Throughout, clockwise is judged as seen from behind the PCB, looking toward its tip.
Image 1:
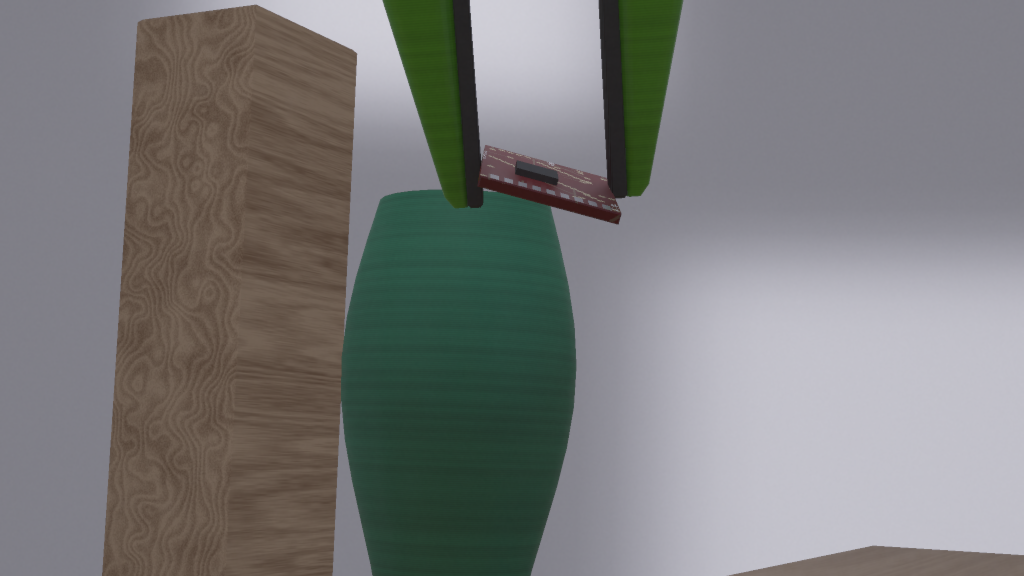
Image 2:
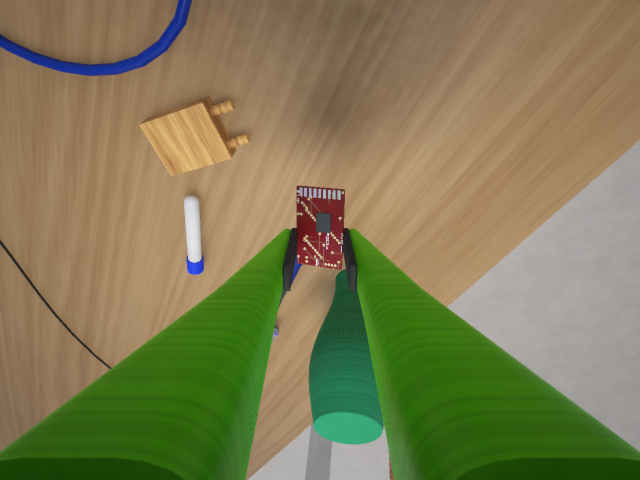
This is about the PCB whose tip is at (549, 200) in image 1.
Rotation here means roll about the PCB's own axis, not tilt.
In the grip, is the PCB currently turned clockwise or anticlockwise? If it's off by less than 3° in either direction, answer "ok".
anticlockwise
